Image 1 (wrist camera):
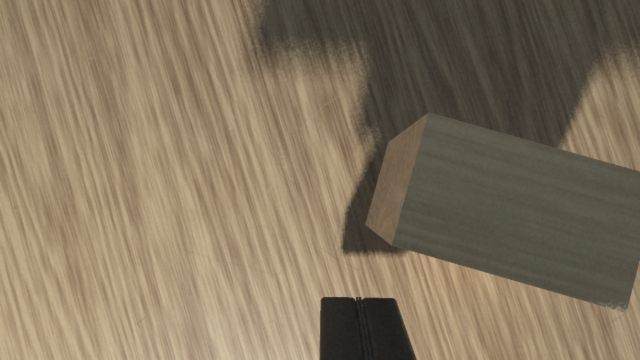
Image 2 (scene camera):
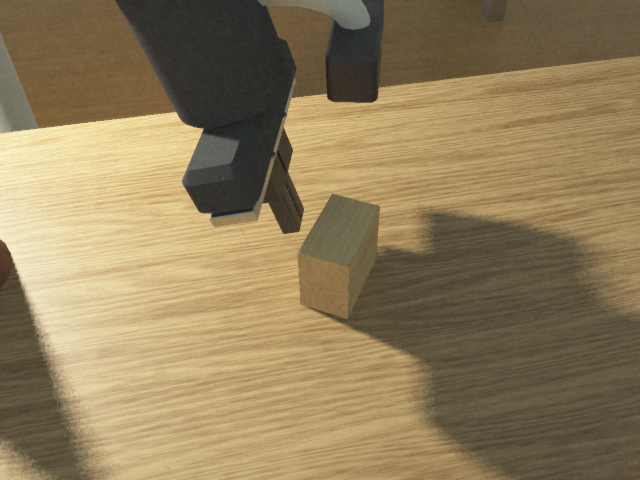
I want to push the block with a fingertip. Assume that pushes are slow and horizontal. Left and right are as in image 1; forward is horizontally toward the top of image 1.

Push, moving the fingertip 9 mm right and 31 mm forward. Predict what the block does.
It slides, and turns clockwise by about 30° (seen from above).

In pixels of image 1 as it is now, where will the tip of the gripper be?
(391, 199)

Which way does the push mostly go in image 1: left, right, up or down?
up

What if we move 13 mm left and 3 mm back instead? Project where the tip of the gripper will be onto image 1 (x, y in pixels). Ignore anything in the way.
(310, 324)
